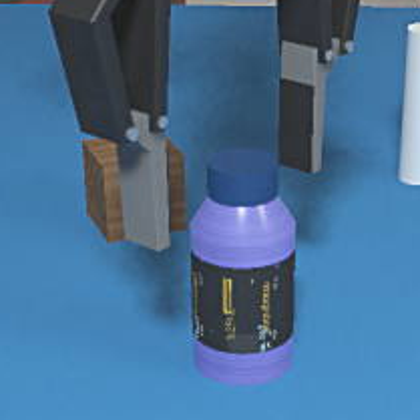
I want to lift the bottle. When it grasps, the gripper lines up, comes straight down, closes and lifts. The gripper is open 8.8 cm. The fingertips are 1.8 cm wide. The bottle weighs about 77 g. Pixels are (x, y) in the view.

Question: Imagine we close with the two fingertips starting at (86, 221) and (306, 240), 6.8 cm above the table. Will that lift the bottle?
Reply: No
